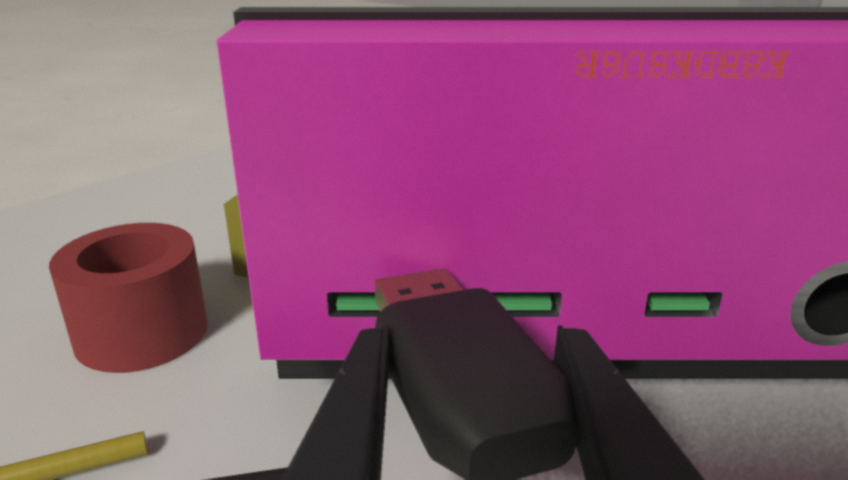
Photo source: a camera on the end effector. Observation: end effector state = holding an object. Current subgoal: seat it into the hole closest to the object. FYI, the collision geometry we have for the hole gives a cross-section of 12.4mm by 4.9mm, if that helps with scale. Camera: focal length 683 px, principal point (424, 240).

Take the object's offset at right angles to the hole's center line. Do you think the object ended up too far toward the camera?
Yes
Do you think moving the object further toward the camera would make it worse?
Yes
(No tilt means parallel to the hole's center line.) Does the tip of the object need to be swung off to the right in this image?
Yes.
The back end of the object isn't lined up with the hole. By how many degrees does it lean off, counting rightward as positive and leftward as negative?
+18°
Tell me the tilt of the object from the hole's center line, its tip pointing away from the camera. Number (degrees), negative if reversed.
5
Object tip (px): (410, 284)
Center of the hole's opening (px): (364, 304)
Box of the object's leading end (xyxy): [374, 266, 445, 303]
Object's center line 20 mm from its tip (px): (455, 351)
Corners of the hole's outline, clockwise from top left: (326, 292), (401, 292), (402, 317), (328, 317)
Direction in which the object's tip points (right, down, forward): [-0.32, -0.40, 0.86]
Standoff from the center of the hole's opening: 2.1 mm
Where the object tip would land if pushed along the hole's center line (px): (410, 278)
